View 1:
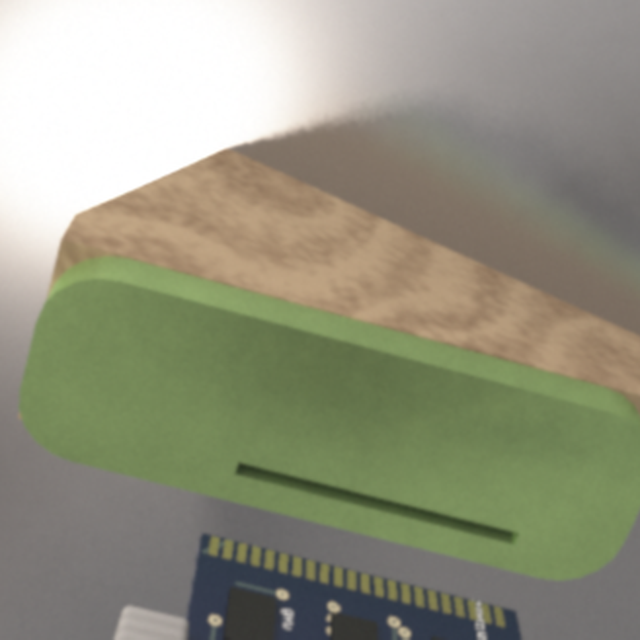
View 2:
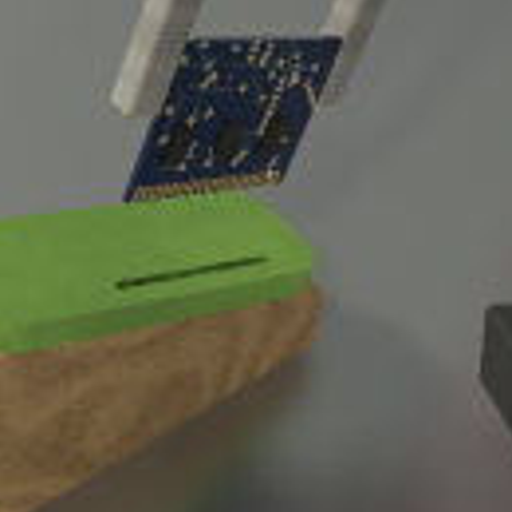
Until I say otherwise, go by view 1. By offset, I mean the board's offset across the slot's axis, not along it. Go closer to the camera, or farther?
Farther.

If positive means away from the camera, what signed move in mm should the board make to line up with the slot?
+4.1 mm

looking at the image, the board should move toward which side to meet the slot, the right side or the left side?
the right side
